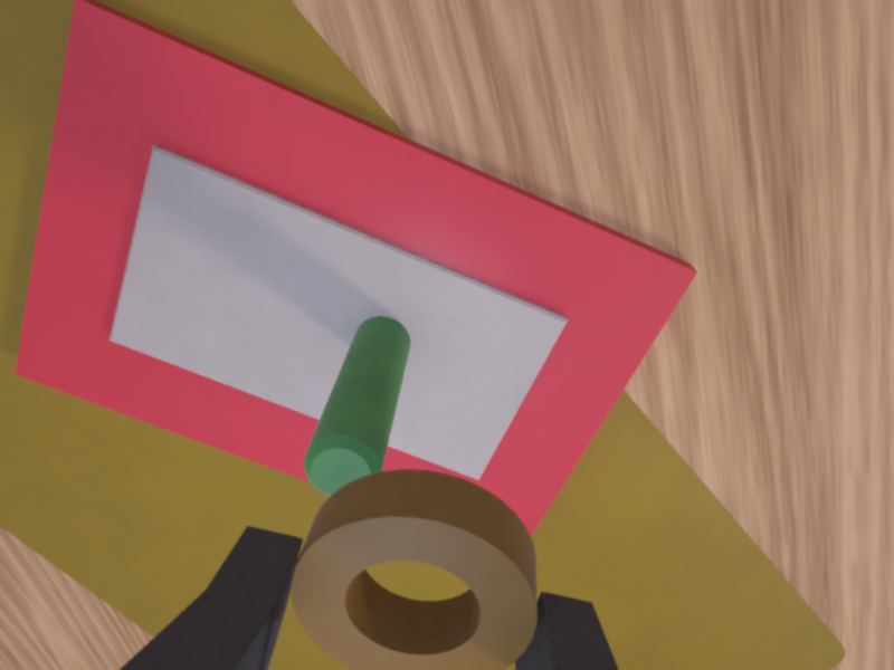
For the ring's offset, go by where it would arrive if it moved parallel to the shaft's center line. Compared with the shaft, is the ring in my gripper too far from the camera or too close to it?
It's too far from the camera.
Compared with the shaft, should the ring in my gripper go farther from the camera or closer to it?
It should go closer to the camera.
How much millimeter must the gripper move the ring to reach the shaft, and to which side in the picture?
19.7 mm to the left
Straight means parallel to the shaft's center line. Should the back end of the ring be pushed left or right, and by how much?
Right, 2°
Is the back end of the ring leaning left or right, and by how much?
Left, 2°
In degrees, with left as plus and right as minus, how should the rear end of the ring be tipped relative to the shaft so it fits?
-2°
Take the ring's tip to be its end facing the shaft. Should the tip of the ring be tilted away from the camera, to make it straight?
Yes
